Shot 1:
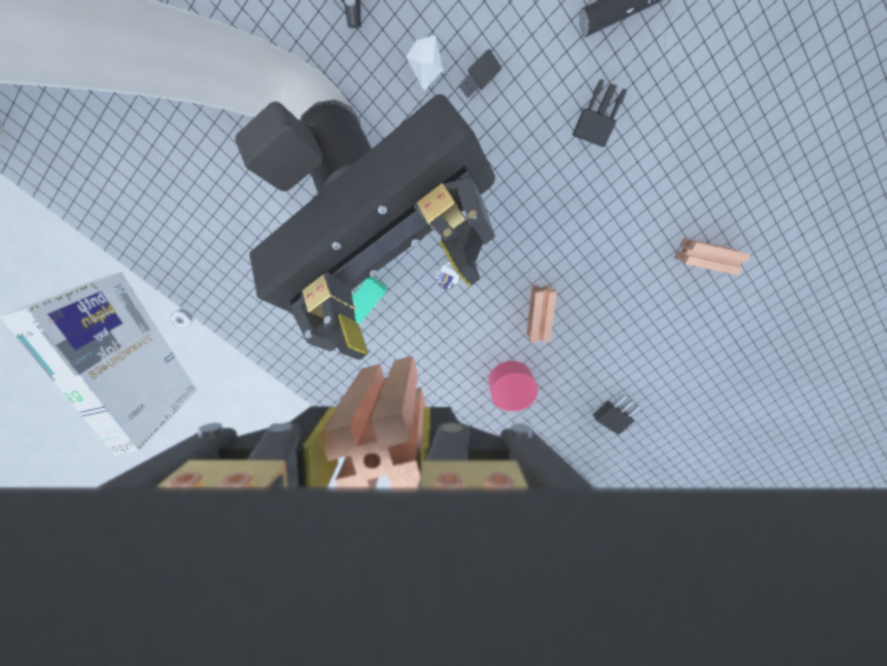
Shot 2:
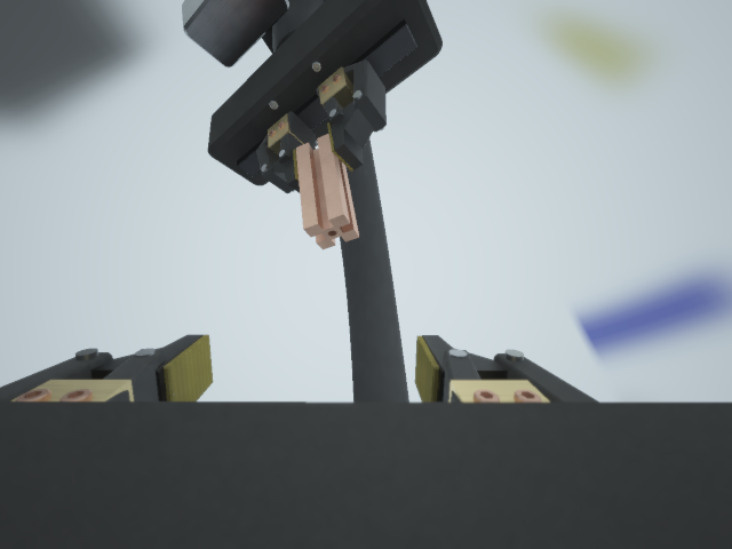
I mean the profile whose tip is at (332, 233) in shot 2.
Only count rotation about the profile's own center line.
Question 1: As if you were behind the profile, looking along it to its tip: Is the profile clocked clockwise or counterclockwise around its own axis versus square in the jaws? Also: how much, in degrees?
15 degrees counterclockwise

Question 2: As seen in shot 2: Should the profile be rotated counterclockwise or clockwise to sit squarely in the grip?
counterclockwise

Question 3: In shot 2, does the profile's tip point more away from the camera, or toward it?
toward
